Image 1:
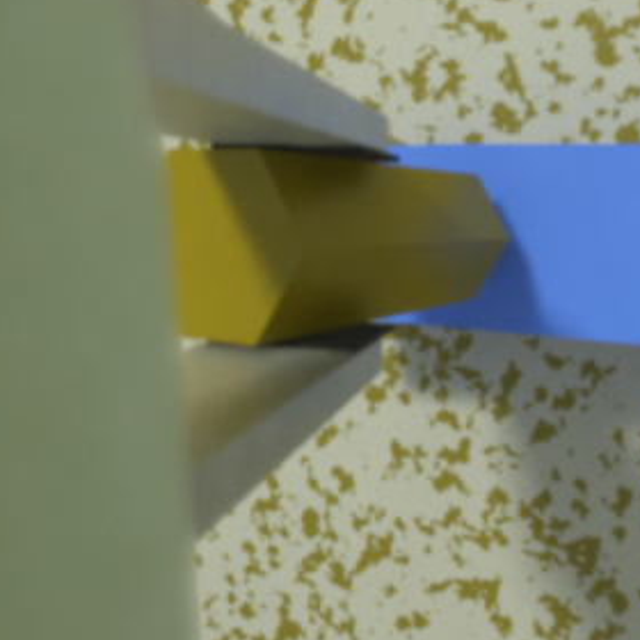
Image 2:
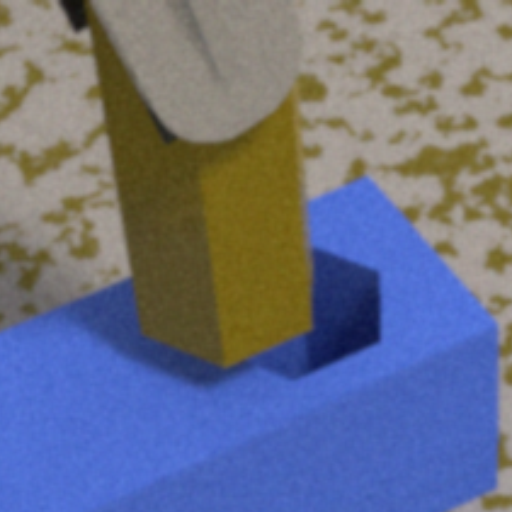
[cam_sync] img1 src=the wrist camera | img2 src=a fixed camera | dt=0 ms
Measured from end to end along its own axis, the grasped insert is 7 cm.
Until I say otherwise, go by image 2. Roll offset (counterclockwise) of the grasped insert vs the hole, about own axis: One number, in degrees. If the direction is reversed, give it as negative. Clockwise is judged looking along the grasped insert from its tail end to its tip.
0
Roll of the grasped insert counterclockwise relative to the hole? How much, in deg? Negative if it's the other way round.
0
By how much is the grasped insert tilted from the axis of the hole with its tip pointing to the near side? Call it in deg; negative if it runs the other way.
0
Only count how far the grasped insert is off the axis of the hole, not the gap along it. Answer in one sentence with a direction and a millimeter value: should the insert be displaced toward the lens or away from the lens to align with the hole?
It should be displaced 4 mm away from the lens.
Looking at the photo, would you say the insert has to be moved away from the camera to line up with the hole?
Yes
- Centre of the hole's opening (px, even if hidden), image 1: (412, 233)
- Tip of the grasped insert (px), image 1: (443, 235)
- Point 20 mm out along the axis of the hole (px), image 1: (365, 235)
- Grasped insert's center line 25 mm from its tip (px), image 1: (382, 238)
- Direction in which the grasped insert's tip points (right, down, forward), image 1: [0.43, -0.03, 0.90]
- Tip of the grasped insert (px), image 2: (227, 296)
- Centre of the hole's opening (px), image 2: (295, 308)
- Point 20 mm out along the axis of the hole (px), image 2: (285, 201)
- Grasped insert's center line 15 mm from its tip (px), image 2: (217, 214)
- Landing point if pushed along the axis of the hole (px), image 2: (232, 337)
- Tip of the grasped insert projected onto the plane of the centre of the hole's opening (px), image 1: (459, 235)
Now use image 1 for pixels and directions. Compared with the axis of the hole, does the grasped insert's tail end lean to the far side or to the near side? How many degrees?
0°
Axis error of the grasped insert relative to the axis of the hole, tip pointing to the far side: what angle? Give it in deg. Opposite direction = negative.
0
